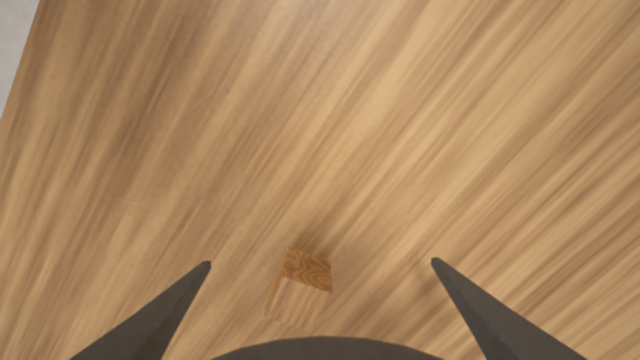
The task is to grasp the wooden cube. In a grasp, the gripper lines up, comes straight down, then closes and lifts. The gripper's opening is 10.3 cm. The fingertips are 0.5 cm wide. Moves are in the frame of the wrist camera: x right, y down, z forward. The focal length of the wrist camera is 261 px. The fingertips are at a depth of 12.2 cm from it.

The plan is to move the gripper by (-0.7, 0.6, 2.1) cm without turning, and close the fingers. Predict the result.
It slips out as the fingers close.
